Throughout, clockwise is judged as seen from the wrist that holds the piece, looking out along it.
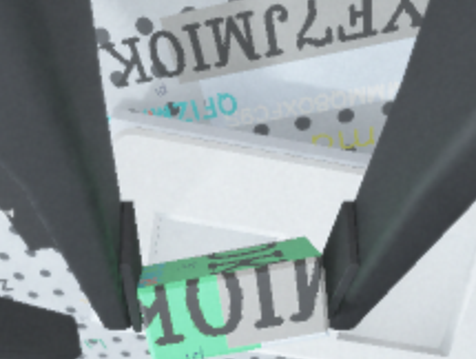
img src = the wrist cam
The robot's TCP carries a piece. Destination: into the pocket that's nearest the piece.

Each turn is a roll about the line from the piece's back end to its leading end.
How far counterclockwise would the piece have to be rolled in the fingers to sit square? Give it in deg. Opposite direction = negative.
-10

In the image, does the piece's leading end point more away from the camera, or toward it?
away
